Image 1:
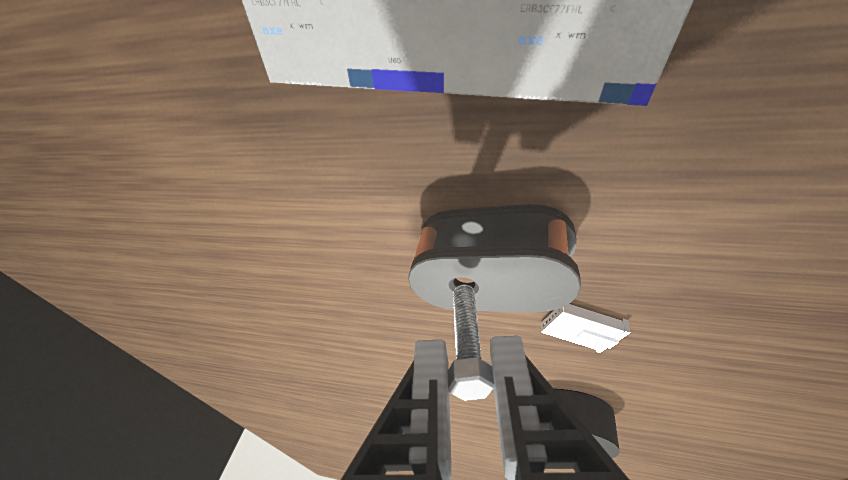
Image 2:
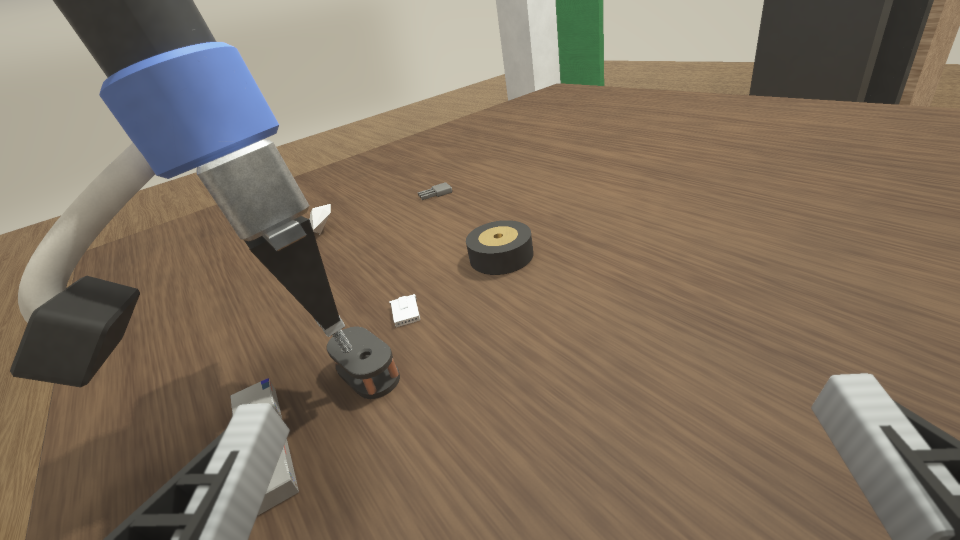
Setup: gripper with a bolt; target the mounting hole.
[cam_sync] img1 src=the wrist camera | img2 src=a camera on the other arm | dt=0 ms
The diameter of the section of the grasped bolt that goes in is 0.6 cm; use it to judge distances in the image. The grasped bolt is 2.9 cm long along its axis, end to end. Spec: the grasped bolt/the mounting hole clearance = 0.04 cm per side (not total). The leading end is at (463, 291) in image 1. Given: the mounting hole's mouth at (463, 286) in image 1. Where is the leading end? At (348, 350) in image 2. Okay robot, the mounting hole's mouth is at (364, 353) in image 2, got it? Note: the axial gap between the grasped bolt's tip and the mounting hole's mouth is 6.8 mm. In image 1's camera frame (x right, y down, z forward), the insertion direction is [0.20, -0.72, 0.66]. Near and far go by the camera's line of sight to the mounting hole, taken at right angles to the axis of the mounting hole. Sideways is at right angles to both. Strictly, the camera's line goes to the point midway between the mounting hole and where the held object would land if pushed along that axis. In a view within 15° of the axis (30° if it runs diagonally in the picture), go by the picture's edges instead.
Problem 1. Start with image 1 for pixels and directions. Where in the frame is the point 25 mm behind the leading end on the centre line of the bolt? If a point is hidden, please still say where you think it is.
(470, 374)

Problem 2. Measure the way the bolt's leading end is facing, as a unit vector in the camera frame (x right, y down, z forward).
[0.03, -0.65, 0.76]

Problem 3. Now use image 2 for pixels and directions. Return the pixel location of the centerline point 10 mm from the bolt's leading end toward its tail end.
(339, 337)

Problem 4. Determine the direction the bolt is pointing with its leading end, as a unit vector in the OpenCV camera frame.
[0.35, 0.84, 0.42]

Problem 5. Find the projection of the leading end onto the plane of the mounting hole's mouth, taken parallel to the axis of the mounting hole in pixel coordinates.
(352, 359)

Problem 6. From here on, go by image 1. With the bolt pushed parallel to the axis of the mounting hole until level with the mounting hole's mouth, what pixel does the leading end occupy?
(466, 272)

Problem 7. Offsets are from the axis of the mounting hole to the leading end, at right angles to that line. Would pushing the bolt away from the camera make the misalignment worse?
No

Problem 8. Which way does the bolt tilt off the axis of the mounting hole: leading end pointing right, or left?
left

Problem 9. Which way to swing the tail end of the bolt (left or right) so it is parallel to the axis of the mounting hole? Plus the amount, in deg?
left, 10°

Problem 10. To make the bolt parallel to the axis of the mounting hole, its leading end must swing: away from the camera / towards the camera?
towards

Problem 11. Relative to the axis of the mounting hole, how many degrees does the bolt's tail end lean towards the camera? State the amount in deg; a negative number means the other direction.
7
